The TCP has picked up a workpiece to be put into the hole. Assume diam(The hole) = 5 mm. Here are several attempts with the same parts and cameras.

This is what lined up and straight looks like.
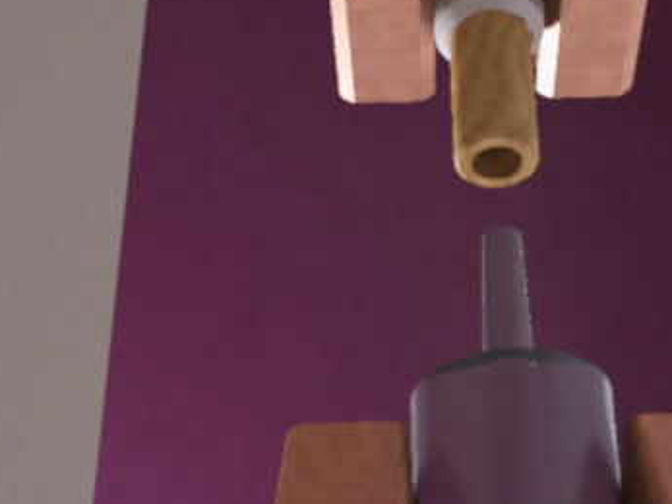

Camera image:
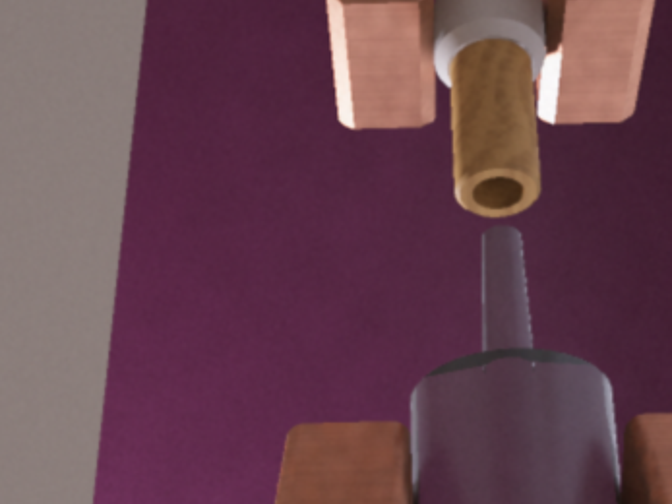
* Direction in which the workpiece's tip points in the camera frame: [-0.03, -0.90, 0.43]

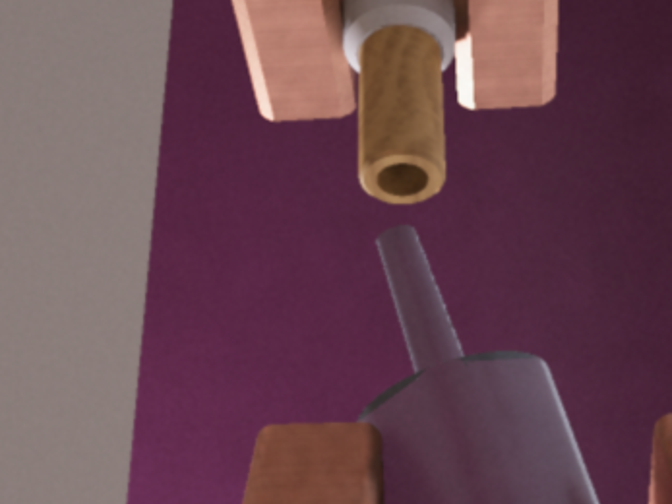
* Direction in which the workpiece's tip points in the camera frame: [-0.30, -0.90, 0.33]

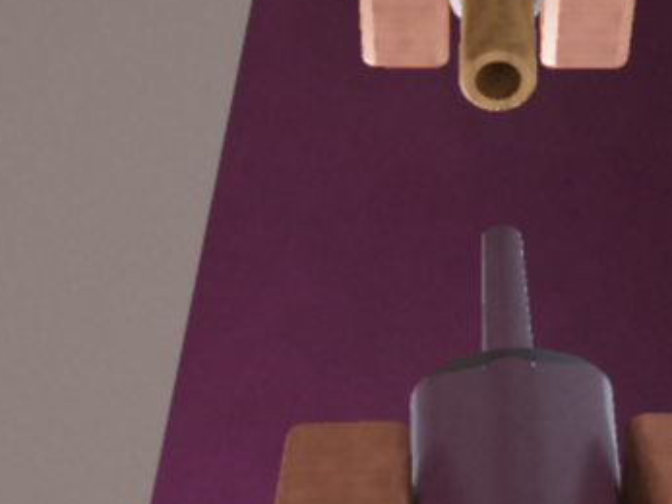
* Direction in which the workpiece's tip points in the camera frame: [-0.03, -0.90, 0.43]

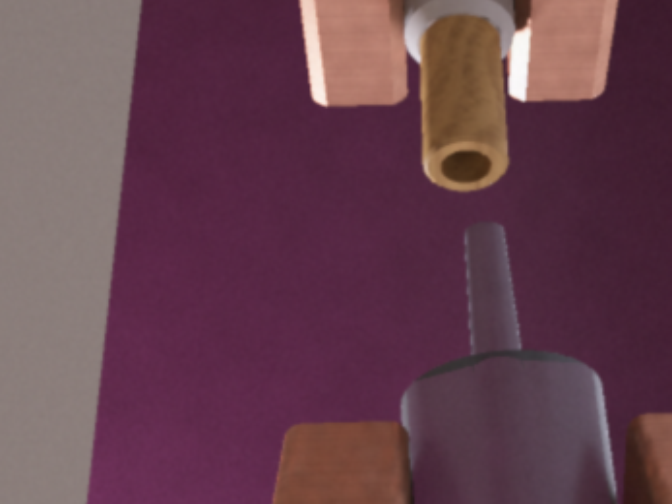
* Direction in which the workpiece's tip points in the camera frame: [-0.07, -0.91, 0.40]

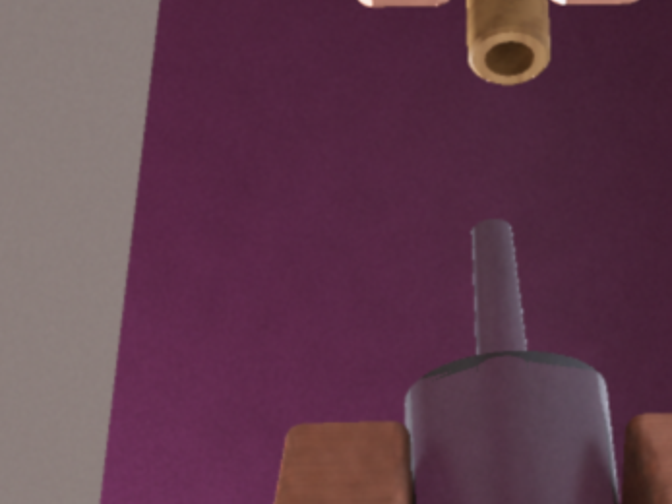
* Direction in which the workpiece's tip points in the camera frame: [-0.05, -0.92, 0.38]

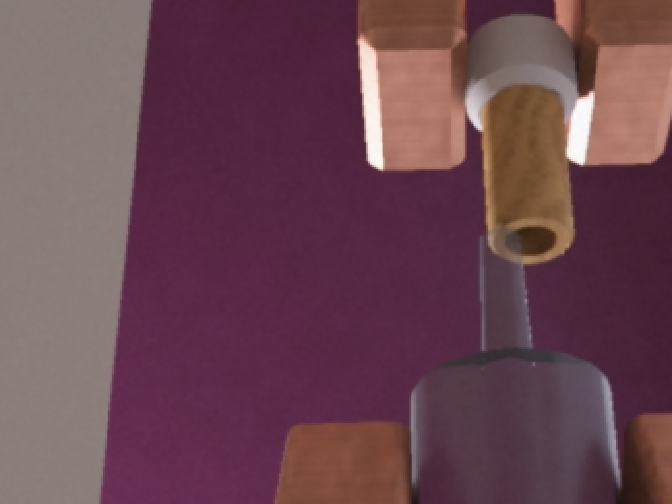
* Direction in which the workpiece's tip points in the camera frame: [-0.03, -0.90, 0.44]
